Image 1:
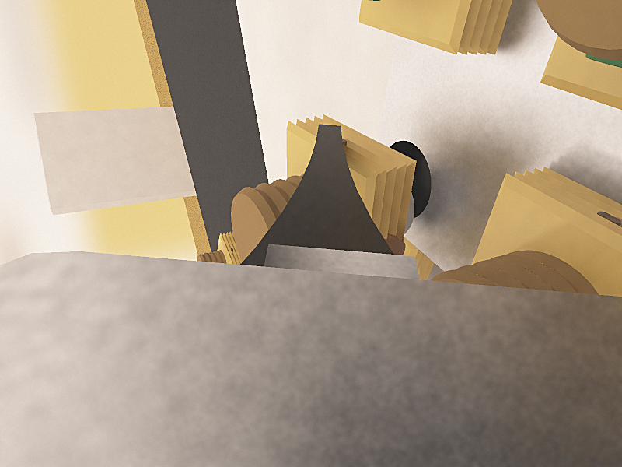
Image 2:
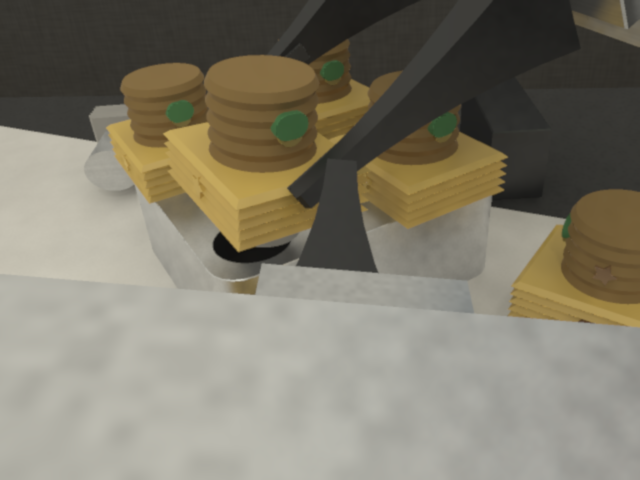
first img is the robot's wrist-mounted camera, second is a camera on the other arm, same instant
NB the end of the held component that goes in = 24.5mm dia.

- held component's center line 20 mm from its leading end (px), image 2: [263, 169]
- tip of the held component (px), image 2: [264, 225]
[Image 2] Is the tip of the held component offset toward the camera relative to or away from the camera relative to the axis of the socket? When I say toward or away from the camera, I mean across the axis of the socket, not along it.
toward
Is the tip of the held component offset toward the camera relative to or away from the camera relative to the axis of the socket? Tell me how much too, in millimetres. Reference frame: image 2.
3.8 mm toward
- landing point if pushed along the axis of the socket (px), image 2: [267, 243]
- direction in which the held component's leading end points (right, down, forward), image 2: [-0.04, 0.81, 0.58]
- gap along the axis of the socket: 7.0 mm
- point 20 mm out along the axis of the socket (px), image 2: [243, 185]
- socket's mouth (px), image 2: [252, 239]
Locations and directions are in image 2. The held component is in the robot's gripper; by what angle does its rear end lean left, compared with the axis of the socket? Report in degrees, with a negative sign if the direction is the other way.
-6
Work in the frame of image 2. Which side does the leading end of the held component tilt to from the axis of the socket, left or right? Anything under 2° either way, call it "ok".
left
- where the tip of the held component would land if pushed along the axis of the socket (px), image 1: [405, 198]
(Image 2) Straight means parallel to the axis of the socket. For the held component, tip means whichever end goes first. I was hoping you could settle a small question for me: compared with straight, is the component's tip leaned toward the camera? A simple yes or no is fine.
No
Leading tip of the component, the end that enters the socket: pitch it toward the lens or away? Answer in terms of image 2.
Toward the lens
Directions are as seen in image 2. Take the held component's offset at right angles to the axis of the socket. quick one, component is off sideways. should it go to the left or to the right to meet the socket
to the left
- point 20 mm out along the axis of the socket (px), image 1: [353, 188]
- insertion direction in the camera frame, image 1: [0.88, -0.17, 0.44]
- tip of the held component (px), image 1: [389, 201]
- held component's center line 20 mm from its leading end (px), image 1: [339, 216]
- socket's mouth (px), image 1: [403, 180]
